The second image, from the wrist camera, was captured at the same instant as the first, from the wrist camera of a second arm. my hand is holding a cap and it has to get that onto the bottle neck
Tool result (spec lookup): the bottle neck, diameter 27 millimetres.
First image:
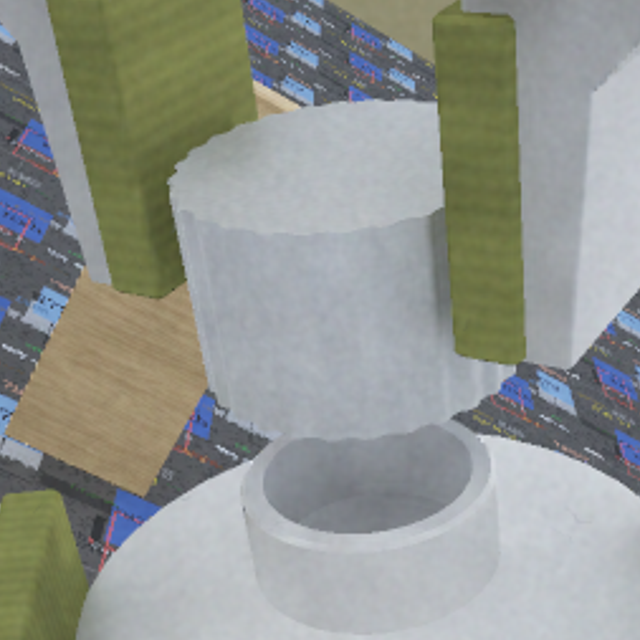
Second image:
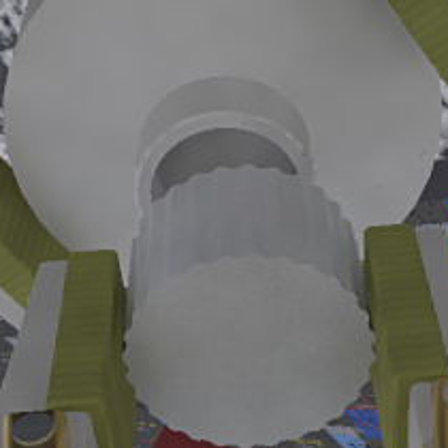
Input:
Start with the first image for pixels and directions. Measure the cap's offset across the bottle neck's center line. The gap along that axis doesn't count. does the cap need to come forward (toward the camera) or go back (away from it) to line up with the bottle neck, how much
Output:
forward, 5.2 mm
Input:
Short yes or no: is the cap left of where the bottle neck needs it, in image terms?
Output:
No
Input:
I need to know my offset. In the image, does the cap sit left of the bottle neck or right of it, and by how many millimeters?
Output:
Right of it, 1.1 mm
